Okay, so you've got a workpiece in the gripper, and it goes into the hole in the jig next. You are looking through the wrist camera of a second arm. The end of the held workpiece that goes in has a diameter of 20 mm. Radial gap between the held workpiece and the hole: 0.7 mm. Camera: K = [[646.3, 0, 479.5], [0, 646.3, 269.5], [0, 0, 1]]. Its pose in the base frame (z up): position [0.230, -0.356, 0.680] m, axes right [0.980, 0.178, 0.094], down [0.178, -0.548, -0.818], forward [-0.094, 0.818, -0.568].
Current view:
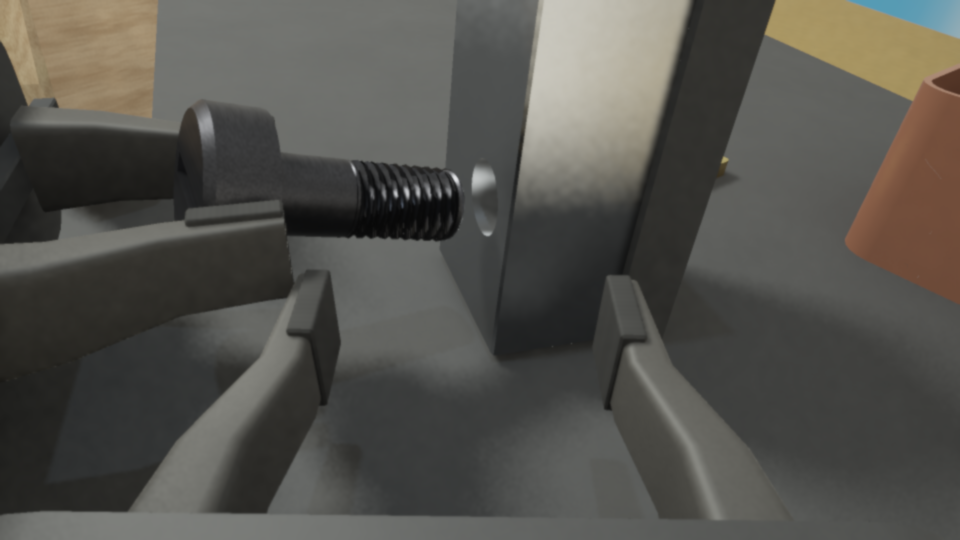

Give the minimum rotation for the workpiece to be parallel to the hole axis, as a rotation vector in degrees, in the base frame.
[7, -12, -10]
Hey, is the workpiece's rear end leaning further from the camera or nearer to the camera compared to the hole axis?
nearer
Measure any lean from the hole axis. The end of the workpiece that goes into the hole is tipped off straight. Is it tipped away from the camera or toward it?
away
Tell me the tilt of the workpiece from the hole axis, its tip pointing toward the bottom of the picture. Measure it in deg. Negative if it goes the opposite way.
7.2
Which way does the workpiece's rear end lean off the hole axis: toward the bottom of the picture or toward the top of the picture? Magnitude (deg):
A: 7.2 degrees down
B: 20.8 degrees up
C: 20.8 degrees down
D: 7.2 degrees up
D
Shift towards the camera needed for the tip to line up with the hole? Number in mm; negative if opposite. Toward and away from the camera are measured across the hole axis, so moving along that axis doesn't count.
0.8
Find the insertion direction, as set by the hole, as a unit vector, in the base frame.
[0.88, 0.48, 0.00]
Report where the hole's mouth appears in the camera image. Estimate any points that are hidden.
x=484, y=197
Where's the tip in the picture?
x=446, y=205
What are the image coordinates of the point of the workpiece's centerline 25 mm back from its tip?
x=361, y=199
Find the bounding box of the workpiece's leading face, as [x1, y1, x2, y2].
[430, 172, 464, 238]
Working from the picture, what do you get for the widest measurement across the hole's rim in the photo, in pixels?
77
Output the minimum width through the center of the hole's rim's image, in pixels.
25
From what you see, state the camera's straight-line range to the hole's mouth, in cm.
17.9 cm
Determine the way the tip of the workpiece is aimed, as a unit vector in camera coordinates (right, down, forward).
[0.83, 0.00, 0.56]
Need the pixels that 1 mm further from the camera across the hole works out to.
1.2
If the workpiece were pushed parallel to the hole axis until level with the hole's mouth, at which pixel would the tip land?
x=483, y=202
